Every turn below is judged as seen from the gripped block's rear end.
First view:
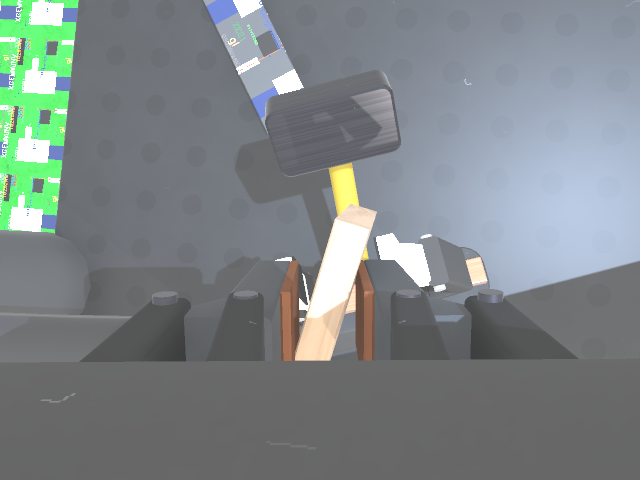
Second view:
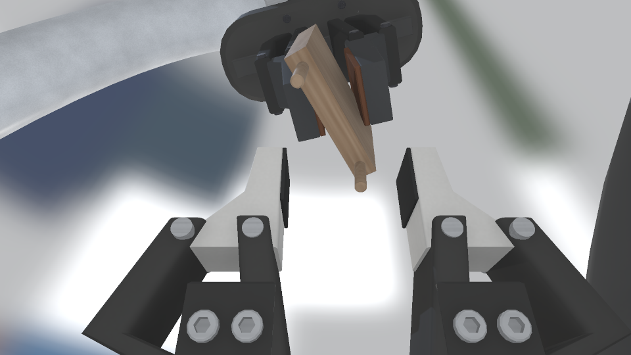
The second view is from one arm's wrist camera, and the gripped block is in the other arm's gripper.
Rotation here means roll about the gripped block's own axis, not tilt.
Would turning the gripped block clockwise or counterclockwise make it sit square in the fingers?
counterclockwise
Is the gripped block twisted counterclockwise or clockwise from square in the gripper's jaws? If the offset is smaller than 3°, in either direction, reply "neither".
clockwise
